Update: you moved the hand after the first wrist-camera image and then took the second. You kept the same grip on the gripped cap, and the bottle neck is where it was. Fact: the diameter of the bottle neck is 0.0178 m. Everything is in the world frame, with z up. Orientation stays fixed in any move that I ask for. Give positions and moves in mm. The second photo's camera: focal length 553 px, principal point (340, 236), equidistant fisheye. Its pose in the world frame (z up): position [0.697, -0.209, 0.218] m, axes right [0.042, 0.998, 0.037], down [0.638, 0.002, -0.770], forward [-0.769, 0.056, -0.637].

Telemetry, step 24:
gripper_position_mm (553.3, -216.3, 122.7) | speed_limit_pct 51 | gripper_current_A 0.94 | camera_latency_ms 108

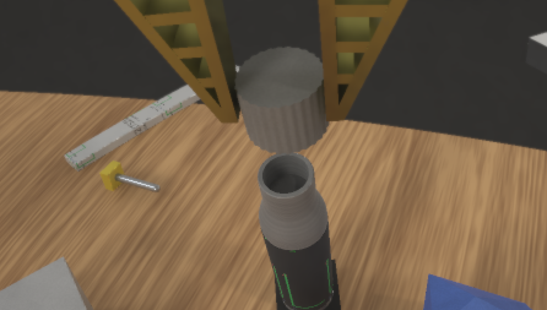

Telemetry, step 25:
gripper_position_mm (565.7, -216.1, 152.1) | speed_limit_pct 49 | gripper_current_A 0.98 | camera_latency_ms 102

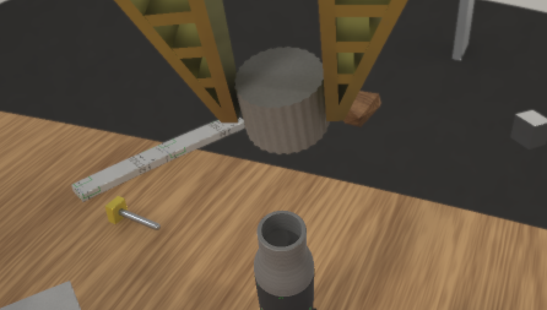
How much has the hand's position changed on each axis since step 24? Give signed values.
(12.4, 0.2, 29.4)
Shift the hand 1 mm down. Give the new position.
(565.7, -216.1, 151.1)
